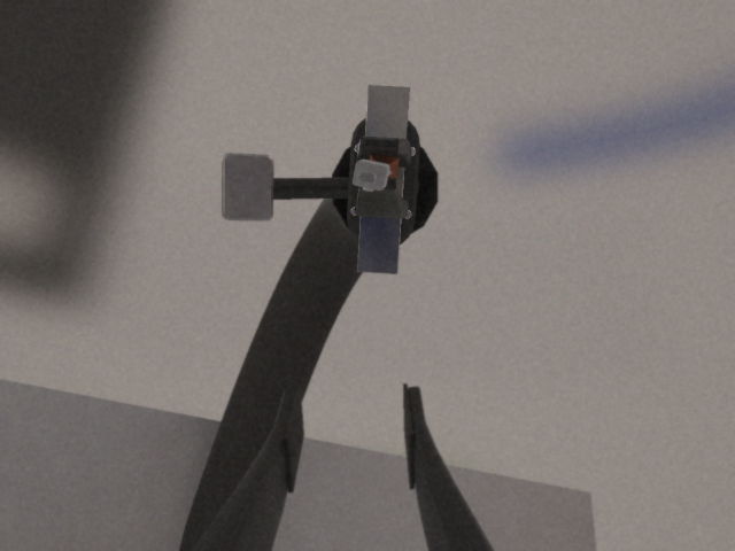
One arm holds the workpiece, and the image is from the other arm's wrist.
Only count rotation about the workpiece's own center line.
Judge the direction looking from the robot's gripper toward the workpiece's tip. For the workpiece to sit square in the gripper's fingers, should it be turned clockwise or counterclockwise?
clockwise
